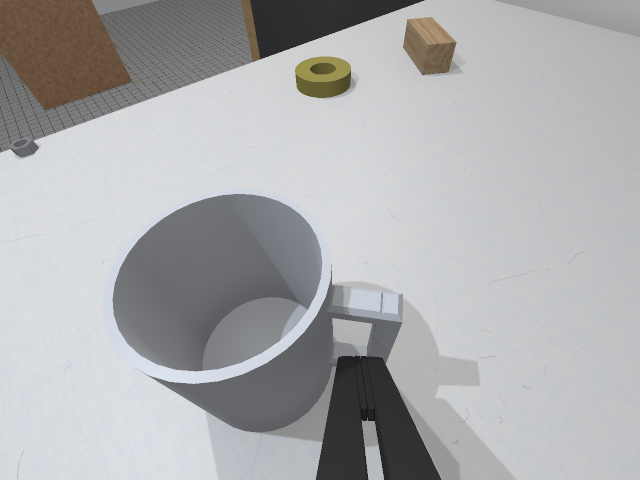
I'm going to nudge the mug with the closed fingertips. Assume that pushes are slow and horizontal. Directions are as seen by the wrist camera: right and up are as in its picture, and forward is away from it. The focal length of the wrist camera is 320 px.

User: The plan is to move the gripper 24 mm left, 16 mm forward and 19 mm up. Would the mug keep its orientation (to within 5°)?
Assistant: No.

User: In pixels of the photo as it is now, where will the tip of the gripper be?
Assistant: [304, 306]

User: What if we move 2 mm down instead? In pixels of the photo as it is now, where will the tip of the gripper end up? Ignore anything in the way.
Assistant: [360, 366]
